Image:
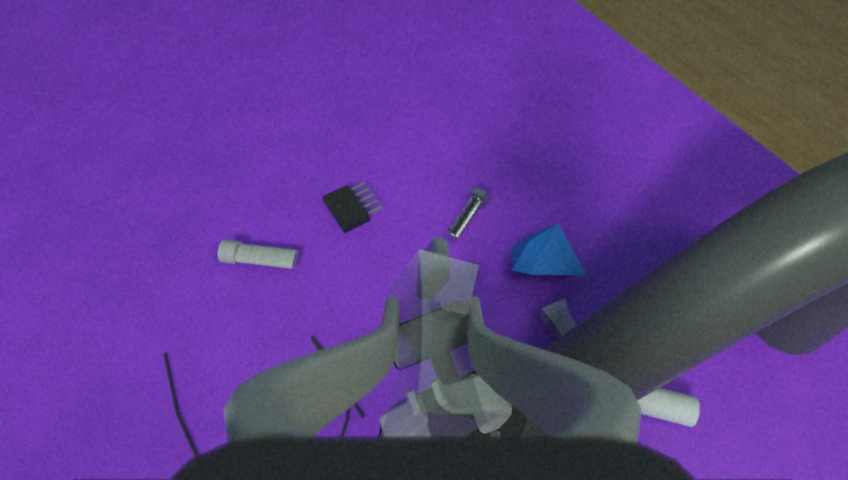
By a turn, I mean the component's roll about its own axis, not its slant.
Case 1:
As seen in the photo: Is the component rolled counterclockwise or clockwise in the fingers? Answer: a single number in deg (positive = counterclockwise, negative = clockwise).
-24.8
